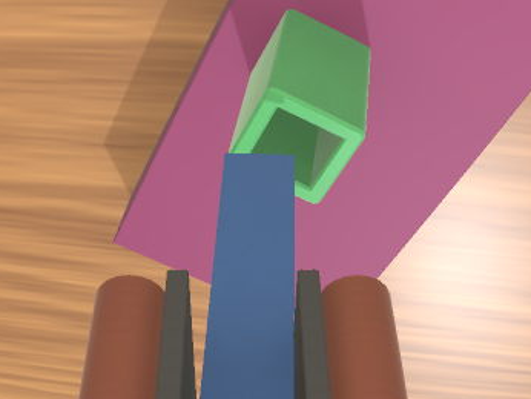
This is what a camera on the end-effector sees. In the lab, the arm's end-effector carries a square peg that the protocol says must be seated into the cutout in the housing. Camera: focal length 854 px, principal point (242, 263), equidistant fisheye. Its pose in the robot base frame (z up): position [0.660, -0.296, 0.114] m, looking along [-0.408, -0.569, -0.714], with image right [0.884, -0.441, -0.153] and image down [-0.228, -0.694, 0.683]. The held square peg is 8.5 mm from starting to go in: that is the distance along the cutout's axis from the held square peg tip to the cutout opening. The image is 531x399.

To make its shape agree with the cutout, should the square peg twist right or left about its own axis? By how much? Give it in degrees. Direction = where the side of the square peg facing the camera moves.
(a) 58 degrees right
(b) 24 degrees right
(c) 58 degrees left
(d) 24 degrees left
b
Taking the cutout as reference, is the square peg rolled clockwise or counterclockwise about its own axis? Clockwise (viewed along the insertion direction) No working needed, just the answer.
Counterclockwise
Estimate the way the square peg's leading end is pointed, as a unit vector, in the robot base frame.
[-0.09, 0.05, -0.99]
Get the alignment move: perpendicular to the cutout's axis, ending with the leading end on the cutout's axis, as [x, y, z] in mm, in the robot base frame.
[2.0, -2.7, 0.0]
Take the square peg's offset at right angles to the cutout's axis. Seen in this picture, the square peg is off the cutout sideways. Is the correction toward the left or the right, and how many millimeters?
Toward the right, 3 mm
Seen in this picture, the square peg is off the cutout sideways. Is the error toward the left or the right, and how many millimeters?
Toward the left, 3 mm
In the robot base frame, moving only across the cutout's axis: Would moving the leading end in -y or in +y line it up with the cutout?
-y
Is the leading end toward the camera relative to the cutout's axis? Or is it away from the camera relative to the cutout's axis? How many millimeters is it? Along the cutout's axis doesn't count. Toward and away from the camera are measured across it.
Toward, 1 mm
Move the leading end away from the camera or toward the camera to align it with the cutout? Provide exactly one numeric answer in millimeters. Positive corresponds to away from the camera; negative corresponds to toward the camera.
1
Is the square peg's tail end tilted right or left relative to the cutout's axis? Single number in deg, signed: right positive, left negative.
6
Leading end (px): (259, 181)
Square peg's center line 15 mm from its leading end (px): (254, 279)
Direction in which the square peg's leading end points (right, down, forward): [0.05, -0.69, 0.72]
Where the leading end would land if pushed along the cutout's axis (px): (269, 136)
